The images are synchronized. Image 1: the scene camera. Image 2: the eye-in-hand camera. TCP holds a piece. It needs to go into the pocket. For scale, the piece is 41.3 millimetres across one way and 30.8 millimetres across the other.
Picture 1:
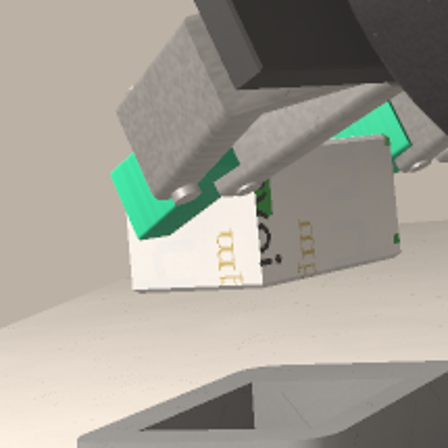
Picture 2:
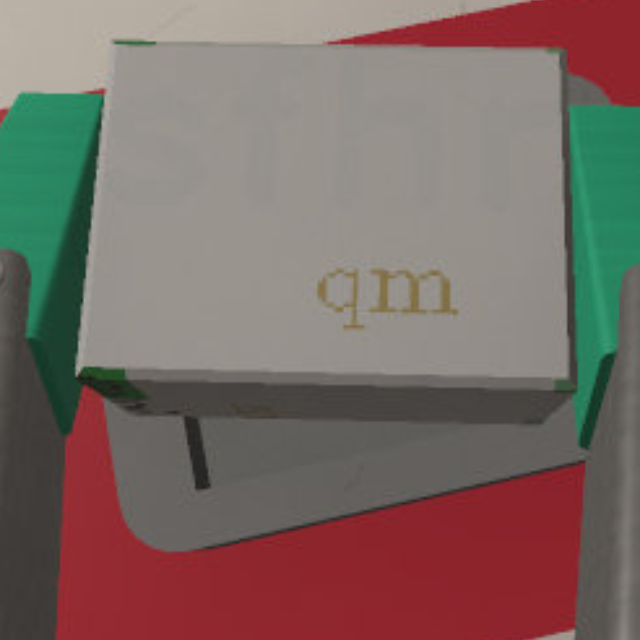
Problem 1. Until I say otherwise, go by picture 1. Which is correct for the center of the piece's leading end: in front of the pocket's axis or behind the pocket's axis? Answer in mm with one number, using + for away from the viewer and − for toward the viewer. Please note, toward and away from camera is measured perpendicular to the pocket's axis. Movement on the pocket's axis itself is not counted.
+0.2
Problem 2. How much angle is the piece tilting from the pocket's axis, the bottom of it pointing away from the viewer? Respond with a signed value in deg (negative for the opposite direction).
-1
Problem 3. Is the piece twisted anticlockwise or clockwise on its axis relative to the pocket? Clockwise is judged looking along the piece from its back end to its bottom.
clockwise
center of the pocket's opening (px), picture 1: (279, 403)
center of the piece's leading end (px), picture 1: (271, 274)
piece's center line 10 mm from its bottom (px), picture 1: (267, 221)
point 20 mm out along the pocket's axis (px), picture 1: (272, 295)
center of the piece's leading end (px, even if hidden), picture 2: (341, 275)
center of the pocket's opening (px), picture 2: (344, 318)
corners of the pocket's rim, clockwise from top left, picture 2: (150, 229), (481, 159), (548, 410), (196, 491)
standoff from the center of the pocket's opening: 23.9 mm
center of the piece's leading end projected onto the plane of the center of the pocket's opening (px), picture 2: (346, 318)
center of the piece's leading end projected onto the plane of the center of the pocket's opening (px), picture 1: (280, 402)
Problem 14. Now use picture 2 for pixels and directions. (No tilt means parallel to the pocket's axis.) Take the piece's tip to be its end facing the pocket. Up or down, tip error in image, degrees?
Down 2°
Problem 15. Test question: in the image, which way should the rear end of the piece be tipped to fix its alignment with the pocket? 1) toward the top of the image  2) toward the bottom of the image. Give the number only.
2
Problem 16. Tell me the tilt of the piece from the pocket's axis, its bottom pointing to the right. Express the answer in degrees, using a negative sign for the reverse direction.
0
